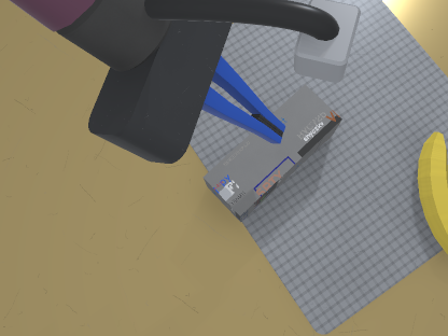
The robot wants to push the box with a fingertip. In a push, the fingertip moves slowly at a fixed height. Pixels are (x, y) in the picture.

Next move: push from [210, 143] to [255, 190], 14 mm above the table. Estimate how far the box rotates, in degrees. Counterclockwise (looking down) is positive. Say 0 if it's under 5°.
30
